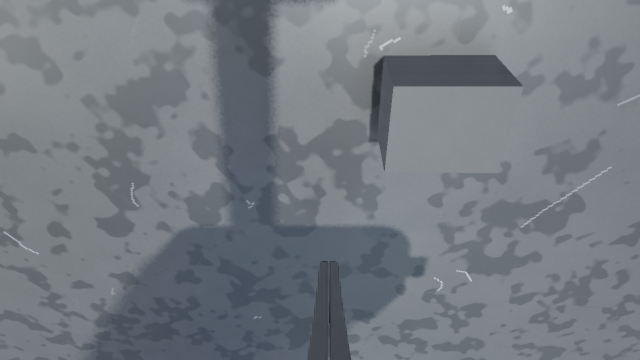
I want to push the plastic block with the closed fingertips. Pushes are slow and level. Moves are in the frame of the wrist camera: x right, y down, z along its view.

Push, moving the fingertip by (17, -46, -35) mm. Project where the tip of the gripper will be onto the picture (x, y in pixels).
(408, 98)

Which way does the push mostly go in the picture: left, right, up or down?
up

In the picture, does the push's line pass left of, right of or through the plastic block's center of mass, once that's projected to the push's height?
Left of it

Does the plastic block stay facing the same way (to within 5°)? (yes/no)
no

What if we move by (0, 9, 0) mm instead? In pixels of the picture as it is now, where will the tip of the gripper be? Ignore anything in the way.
(328, 296)
